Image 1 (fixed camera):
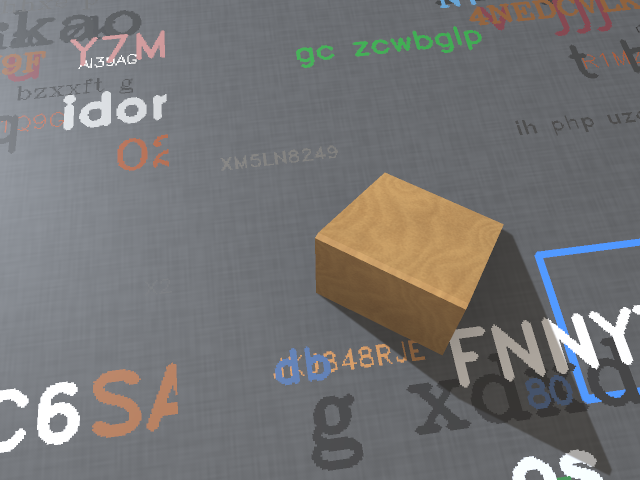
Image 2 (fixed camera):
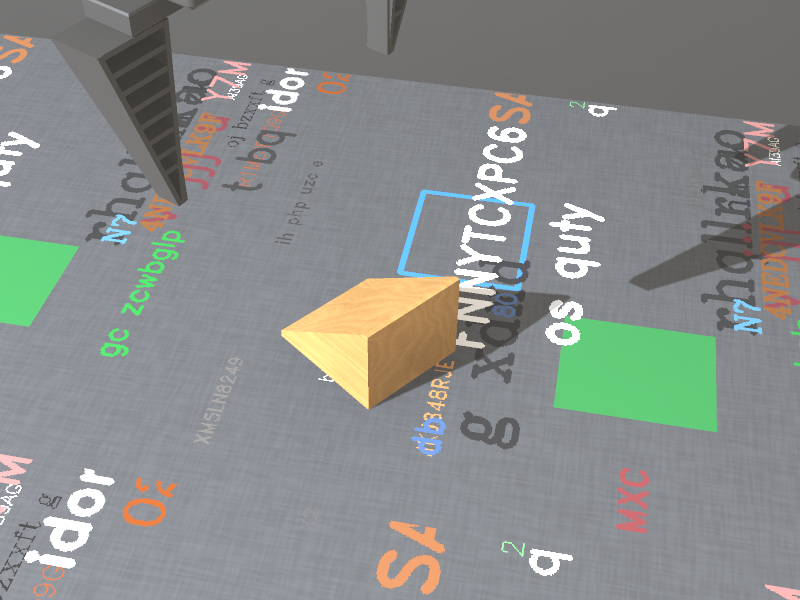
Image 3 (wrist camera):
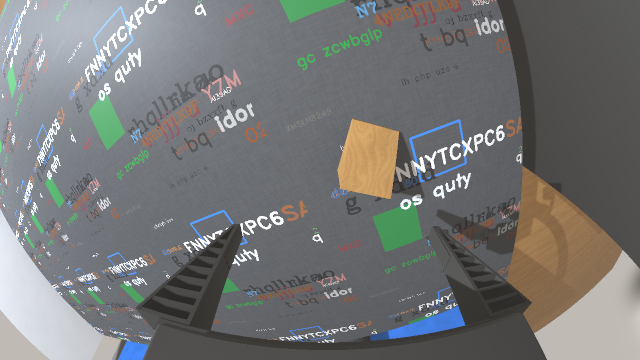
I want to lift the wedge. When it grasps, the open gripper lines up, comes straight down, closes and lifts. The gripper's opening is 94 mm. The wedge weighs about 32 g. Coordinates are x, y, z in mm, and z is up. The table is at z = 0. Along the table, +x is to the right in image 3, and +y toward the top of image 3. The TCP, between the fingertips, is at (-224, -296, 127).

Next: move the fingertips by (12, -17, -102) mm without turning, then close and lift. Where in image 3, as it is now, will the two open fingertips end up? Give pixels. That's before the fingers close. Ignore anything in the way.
(290, 173) and (395, 175)

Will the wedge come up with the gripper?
Yes.

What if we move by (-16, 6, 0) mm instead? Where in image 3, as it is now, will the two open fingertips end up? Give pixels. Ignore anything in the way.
(209, 219) and (403, 224)

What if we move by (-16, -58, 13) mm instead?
(232, 313) and (384, 318)

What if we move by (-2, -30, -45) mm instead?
(264, 223) and (395, 225)

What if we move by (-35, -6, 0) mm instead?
(184, 235) and (361, 244)

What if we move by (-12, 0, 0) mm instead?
(218, 229) and (407, 233)

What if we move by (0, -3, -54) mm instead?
(264, 184) and (400, 186)

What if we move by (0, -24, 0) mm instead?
(251, 265) and (419, 265)

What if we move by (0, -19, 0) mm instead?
(248, 258) and (420, 259)
